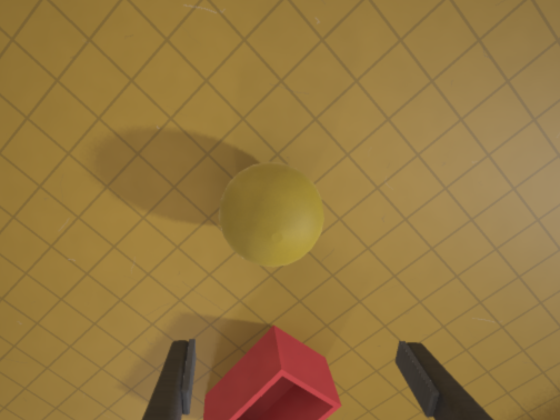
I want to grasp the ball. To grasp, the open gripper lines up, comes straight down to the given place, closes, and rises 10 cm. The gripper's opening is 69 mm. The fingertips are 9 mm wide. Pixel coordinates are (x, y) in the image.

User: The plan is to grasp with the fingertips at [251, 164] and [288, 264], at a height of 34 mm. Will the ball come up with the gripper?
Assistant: Yes
